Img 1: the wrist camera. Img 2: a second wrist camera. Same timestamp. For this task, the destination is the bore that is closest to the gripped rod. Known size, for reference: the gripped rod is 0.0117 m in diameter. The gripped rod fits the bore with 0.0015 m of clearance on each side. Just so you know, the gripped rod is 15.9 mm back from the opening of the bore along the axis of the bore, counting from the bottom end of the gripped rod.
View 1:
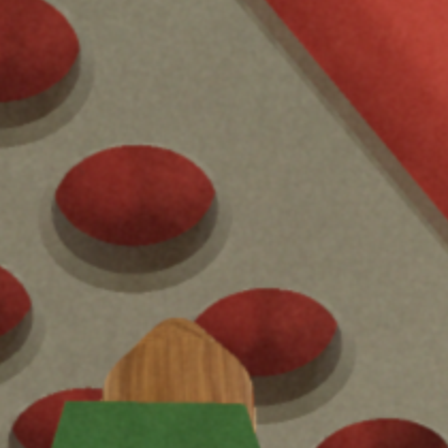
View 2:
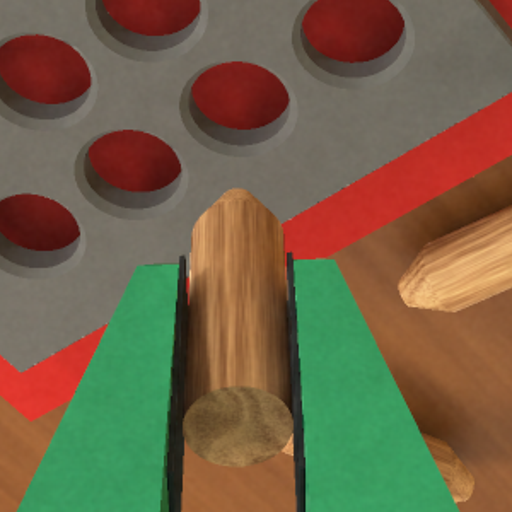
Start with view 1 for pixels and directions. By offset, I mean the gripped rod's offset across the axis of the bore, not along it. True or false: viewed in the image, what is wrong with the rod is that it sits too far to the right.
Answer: True
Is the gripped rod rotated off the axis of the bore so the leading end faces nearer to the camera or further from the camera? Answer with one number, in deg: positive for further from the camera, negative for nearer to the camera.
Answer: 5
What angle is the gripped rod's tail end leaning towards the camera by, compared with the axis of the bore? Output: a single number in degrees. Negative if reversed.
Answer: 5
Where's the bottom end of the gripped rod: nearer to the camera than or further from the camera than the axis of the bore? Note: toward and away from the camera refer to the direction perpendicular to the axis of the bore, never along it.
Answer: Nearer
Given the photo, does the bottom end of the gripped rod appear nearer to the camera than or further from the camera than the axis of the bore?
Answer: Nearer
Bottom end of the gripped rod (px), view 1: (176, 339)
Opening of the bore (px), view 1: (135, 219)
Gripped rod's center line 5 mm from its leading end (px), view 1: (177, 381)
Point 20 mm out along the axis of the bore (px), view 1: (137, 387)
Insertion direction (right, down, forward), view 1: [-0.05, -0.49, 0.87]
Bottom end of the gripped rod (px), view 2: (237, 201)
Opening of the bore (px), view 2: (238, 109)
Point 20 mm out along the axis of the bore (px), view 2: (225, 203)
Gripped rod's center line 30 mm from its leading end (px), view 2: (237, 381)
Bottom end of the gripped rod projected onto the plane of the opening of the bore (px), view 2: (246, 127)
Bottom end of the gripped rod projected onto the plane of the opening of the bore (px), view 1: (171, 209)
